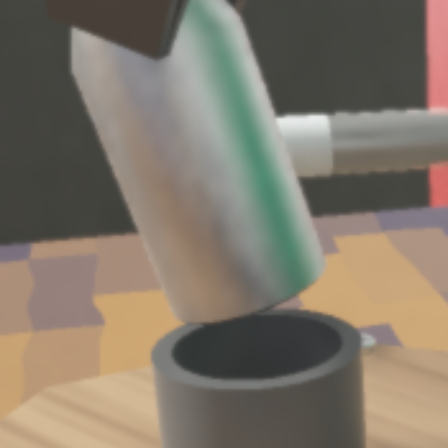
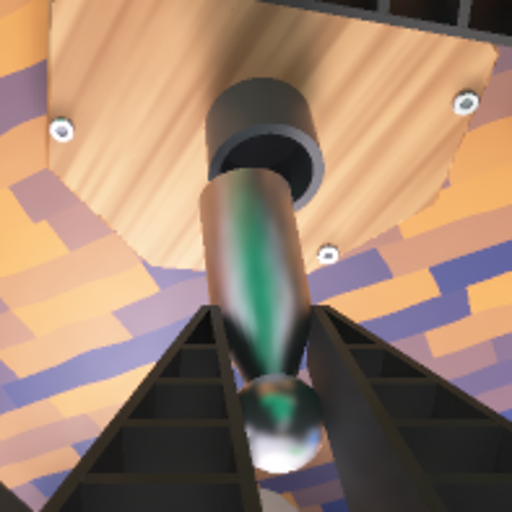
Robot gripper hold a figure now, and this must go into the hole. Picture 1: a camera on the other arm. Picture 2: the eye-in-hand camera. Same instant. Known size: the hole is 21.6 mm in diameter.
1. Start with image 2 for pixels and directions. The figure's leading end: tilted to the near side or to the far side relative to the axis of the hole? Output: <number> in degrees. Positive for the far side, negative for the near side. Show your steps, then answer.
Leading end at (244, 197)
50 mm back along its center line: (273, 396)
If it were straight, that would be at (265, 357)
The difference has a component of 46.8 px to the far side
At about 3.53 px/mm, that's 46.8 / 3.53 = 13.3 mm
Its back end leans asin(13.3 / 50) = 15° that way, so its leading end points to the near side
=> -15
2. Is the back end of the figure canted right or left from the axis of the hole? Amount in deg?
0°
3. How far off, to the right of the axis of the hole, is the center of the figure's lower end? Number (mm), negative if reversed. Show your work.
Leading end at (244, 197), hole at (266, 175)
Gap along the axis ≈ 5.6 mm
Pushed straight in, it lands at (242, 183)
Its miss has a component of 24.5 px left
Scale that way ≈ 4.38 px/mm
Offset = 24.5 / 4.38 = 5.6 mm
=> -5.6
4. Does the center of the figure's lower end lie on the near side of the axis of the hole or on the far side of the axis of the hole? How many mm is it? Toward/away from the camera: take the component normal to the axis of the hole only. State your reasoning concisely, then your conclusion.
Image 2: leading end at (244, 197), hole at (266, 175)
Image 1: leading end at (251, 289), hole at (258, 345)
Let g be the gap along the axis, d the offset away from image 2's camera, and s the offset to the right in image 2
s ≈ -5.6 mm
In image 2 it looks 4.0 mm out along the axis: 0.56 g + 0.83 d + 0.02 s = 4.0
In image 1 it looks 7.4 mm out along the axis: 0.92 g + 0.06 d - 0.38 s = 7.4
Solving: g = 5.7 mm, d = 1.1 mm
=> Far side, 1.1 mm
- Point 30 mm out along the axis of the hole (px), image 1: (240, 115)
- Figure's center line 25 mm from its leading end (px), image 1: (182, 108)
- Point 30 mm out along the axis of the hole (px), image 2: (280, 257)
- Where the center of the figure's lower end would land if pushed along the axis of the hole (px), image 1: (254, 329)
